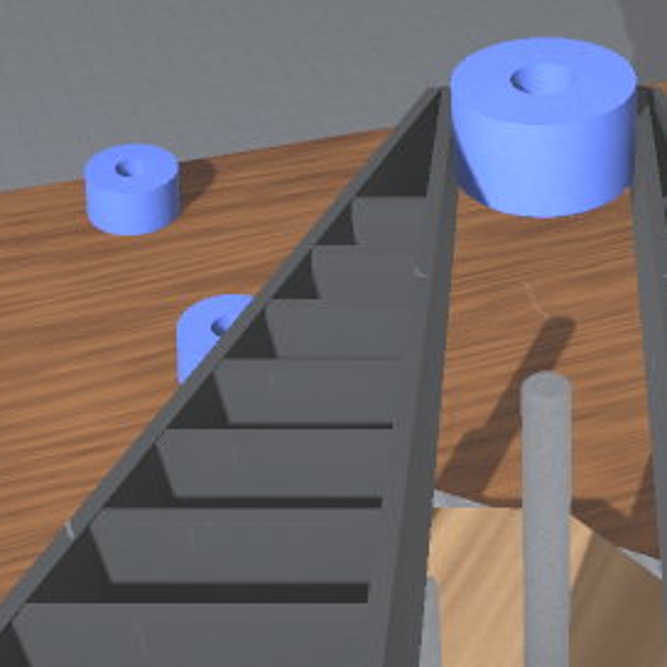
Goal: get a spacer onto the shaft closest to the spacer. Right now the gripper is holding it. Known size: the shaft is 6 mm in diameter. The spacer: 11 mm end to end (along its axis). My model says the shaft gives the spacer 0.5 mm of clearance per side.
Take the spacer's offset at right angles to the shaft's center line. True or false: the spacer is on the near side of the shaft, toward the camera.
True
